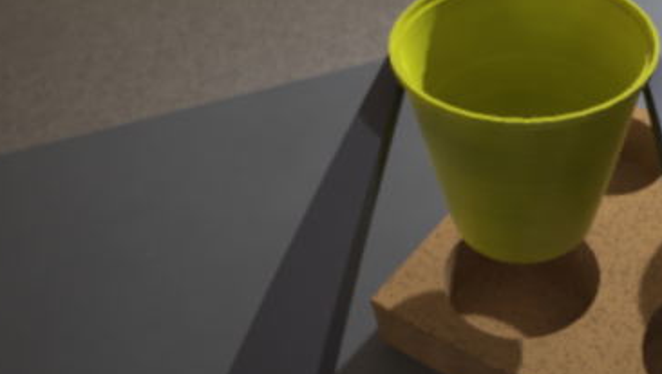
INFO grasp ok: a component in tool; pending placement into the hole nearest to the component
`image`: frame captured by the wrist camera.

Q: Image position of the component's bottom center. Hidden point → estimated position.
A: (523, 205)
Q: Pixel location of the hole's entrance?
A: (521, 273)
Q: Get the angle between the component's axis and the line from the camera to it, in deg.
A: 41°
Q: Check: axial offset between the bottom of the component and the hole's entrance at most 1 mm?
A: No
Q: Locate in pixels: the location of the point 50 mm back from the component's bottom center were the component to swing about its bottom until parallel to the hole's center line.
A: (524, 59)
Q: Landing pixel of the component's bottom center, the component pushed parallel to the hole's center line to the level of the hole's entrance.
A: (522, 263)
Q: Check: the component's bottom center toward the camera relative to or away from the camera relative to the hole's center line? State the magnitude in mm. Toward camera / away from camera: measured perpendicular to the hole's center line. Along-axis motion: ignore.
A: Away, 4.1 mm
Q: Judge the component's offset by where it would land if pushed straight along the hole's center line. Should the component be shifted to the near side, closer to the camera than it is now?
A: Yes
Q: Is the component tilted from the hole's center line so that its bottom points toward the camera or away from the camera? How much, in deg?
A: Away, 2°
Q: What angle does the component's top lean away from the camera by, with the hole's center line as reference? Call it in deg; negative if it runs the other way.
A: -2
